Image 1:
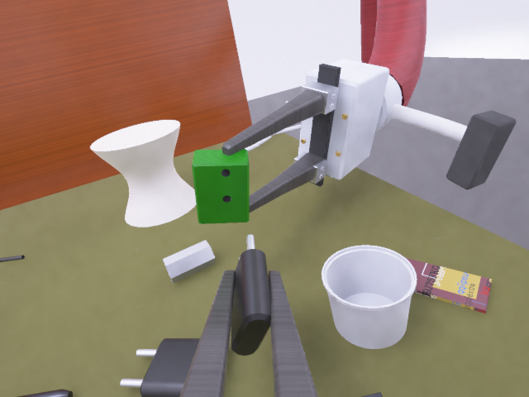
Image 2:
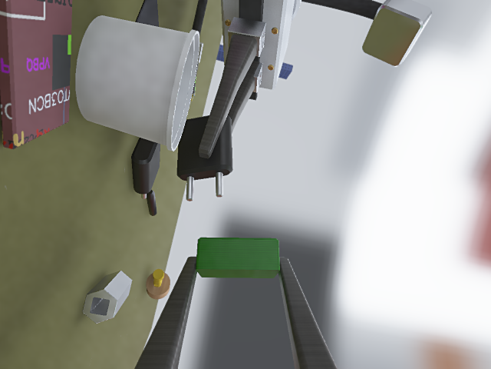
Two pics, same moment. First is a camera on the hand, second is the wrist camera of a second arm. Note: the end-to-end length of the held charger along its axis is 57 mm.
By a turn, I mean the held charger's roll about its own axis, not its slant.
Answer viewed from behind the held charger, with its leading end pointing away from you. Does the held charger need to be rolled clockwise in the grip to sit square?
no

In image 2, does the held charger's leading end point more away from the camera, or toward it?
toward

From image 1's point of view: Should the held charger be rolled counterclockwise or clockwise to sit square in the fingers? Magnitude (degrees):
counterclockwise, 14.1°

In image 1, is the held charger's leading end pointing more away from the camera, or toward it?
away

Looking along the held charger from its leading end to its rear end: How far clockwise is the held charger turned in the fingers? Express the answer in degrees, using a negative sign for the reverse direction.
-14.1
